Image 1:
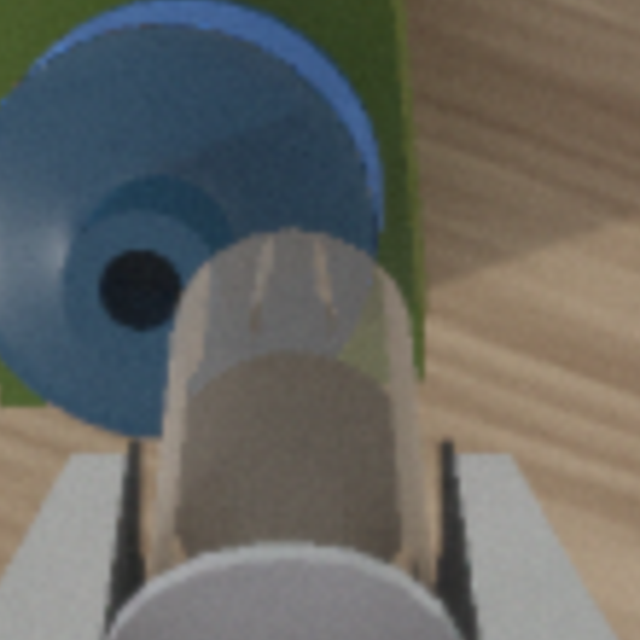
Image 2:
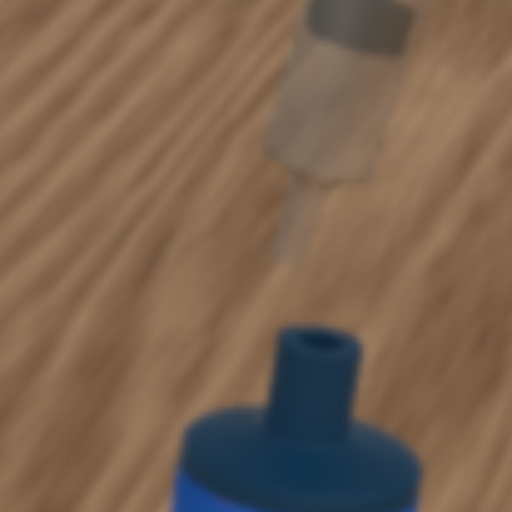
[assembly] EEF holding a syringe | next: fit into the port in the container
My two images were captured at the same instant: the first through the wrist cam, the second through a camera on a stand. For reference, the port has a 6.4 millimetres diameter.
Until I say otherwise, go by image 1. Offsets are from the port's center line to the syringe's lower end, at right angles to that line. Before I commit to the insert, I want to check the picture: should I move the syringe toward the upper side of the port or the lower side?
Move it toward the lower side in the picture.
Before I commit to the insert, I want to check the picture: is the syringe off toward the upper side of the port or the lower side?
It's off toward the upper side in the picture.
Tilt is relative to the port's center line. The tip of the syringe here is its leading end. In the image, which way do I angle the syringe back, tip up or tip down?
Tip down
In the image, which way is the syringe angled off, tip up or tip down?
Tip up
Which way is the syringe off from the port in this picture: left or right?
right
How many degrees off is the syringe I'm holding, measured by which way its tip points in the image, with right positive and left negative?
-3°
